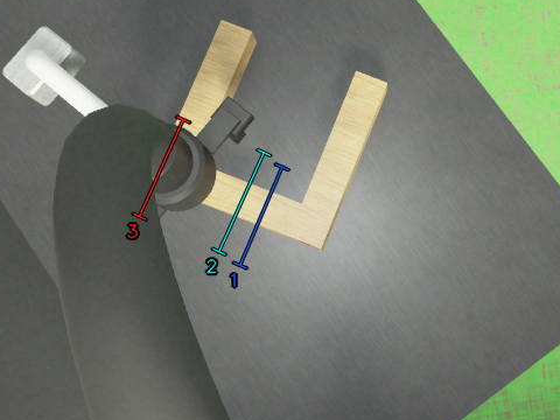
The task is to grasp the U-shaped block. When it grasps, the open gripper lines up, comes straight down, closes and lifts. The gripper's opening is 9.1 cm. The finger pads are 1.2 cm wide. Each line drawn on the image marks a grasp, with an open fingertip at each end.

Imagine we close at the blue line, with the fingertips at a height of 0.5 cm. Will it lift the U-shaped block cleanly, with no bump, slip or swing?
Yes.
